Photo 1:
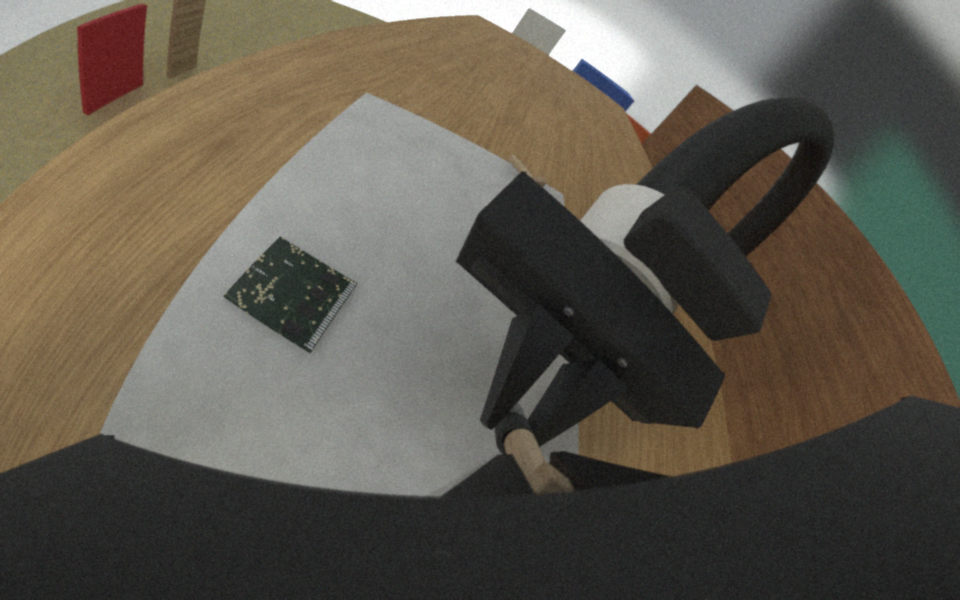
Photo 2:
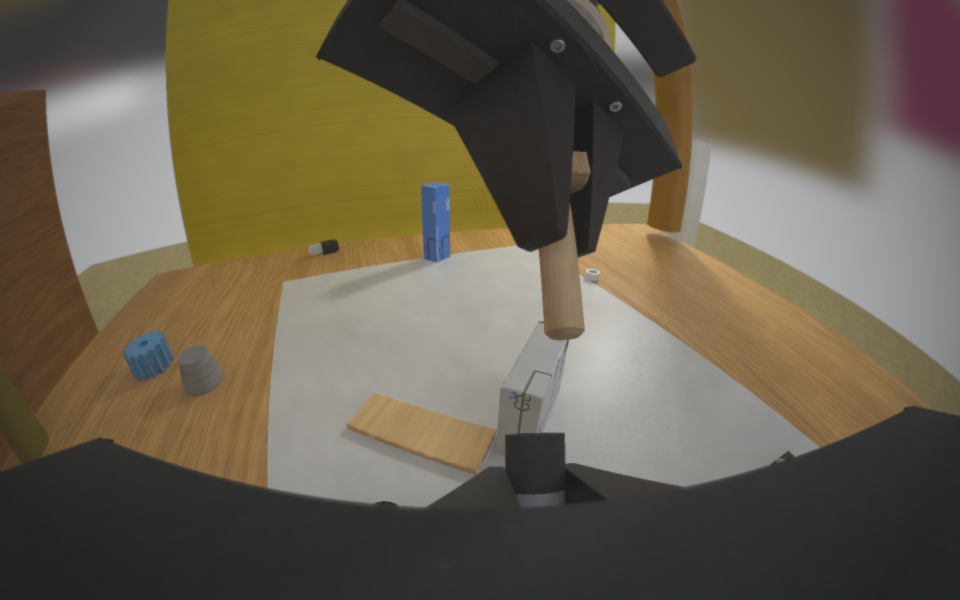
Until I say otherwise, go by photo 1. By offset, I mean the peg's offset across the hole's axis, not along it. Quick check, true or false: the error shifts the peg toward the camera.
True
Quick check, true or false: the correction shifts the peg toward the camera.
False
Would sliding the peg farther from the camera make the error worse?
No
